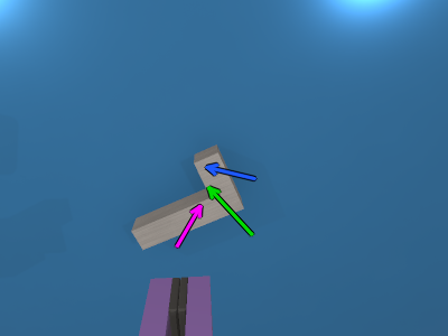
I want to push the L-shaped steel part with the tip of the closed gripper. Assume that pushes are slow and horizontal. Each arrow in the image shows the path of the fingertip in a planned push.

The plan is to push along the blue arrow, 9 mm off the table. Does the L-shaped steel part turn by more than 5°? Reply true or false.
true
